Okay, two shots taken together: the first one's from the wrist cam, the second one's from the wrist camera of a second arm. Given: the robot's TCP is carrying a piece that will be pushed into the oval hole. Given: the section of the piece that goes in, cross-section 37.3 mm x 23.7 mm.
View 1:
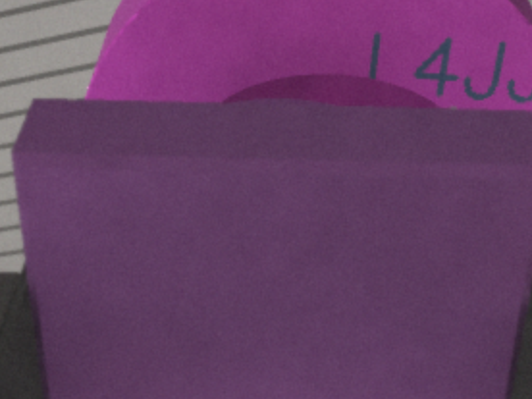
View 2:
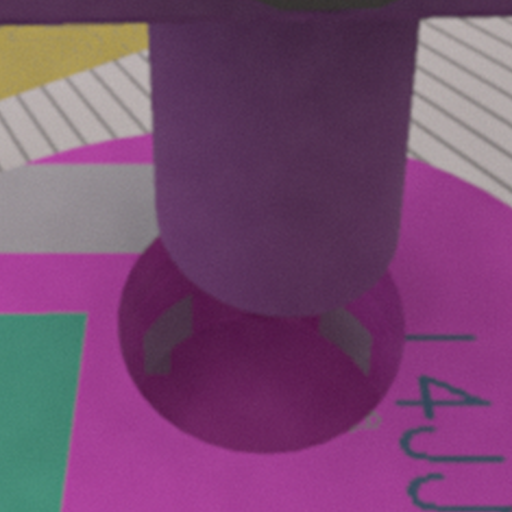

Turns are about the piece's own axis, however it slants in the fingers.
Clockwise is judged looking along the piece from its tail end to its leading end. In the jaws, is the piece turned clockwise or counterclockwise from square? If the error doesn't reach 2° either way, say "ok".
ok
